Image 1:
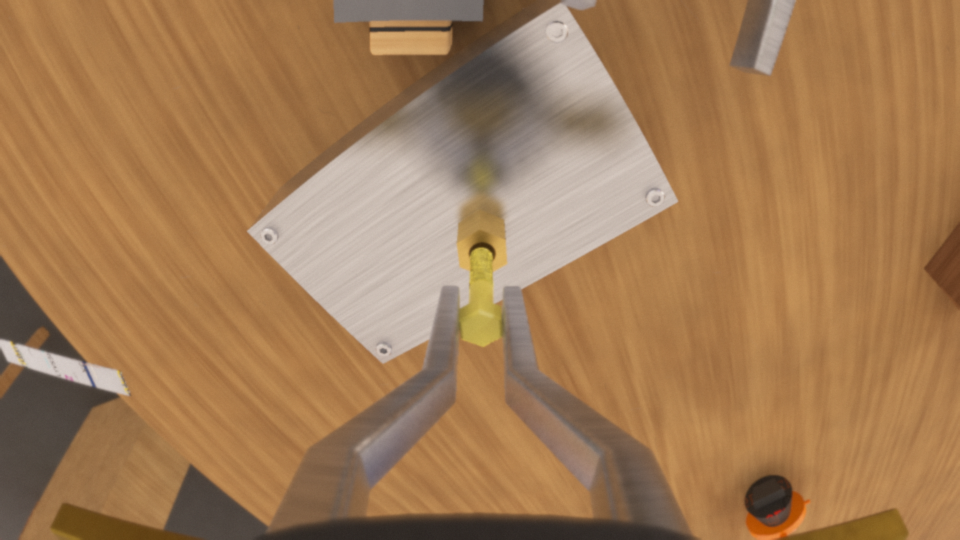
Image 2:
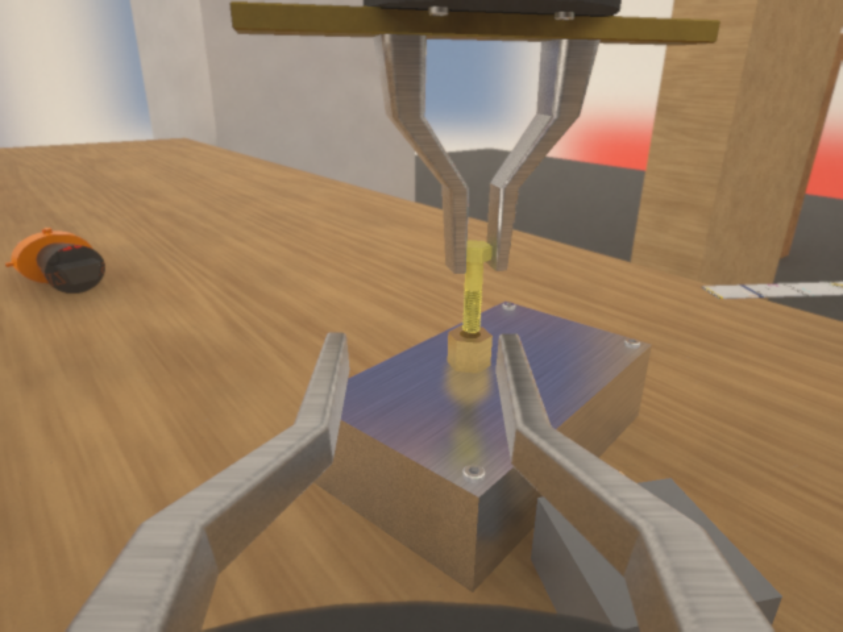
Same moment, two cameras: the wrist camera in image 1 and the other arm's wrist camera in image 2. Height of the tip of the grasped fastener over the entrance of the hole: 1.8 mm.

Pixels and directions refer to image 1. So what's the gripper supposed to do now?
It's lined up and straight, so guide it straight in.
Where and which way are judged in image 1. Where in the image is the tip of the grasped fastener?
(481, 257)
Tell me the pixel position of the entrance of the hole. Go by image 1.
(482, 253)
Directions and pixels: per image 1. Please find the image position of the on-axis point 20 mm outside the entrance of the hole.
(482, 299)
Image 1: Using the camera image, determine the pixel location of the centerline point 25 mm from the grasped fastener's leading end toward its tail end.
(481, 316)
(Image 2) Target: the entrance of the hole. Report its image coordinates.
(470, 333)
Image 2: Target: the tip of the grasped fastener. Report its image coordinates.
(471, 329)
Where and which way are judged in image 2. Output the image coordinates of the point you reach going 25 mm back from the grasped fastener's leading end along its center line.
(474, 258)
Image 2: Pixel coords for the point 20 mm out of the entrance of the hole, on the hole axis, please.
(472, 278)
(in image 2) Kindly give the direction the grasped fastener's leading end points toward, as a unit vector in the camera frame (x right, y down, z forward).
[-0.01, 0.92, 0.40]
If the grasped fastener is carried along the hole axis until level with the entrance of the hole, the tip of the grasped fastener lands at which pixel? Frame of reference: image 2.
(470, 334)
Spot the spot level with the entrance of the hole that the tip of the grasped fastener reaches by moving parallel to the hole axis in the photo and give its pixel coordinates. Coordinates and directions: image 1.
(481, 253)
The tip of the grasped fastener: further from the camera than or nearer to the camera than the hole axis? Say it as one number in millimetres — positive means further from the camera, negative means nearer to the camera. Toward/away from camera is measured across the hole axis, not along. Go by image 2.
0
